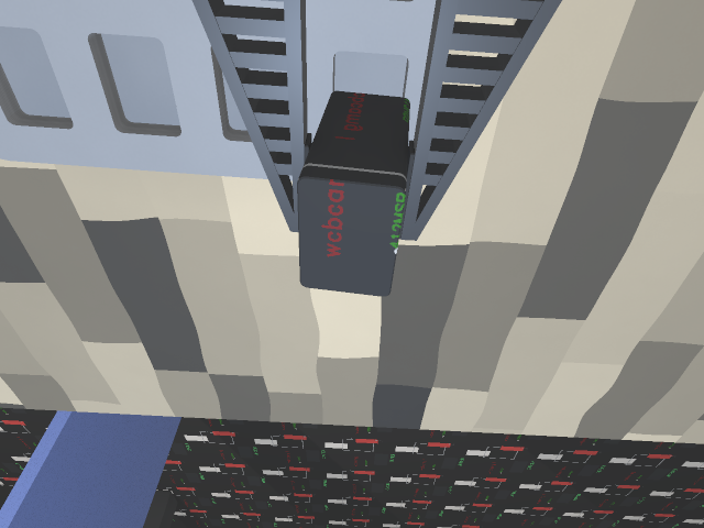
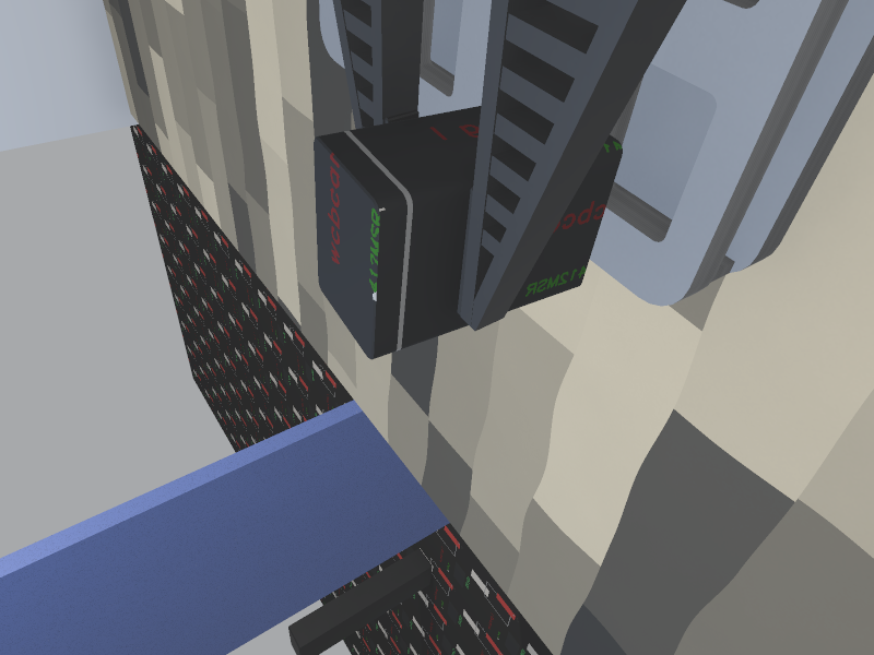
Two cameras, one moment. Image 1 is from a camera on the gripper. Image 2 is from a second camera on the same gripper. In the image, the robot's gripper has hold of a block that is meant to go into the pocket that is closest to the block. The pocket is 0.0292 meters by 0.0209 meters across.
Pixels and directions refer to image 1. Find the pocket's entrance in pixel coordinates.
(367, 105)
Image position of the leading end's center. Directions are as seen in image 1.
(366, 146)
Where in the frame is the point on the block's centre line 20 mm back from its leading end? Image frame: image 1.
(358, 186)
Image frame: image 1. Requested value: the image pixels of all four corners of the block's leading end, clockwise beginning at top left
(330, 89), (411, 97), (397, 195), (328, 187)
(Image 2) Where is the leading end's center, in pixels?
(563, 193)
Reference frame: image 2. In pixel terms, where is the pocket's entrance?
(643, 151)
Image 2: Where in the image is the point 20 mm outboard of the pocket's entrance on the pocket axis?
(563, 177)
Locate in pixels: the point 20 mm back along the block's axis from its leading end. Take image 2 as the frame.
(465, 219)
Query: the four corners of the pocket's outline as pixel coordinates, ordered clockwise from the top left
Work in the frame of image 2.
(624, 50), (720, 98), (661, 246), (584, 192)
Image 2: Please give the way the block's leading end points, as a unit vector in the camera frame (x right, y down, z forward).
[0.86, -0.29, 0.43]
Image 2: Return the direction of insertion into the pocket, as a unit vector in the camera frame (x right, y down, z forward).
[0.82, -0.34, 0.46]
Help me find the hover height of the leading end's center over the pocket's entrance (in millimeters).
19.5
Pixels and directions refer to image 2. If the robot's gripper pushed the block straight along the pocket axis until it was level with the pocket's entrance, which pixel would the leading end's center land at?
(640, 166)
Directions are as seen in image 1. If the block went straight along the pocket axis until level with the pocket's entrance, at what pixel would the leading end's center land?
(367, 114)
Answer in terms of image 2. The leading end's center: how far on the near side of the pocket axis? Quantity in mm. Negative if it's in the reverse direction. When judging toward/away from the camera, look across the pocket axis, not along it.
-1.7
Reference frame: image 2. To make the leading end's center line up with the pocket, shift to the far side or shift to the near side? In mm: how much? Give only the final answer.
1.7 mm to the near side
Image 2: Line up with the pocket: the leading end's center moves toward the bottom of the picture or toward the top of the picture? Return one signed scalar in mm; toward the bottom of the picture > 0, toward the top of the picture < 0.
-2.4
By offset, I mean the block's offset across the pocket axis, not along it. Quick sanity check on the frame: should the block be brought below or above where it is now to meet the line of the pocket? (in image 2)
Above
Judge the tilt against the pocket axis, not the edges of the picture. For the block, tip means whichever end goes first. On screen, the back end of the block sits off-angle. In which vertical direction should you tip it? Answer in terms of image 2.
Down
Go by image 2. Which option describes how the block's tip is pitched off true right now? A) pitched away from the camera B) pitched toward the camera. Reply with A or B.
B
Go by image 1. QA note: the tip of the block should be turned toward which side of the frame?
Left
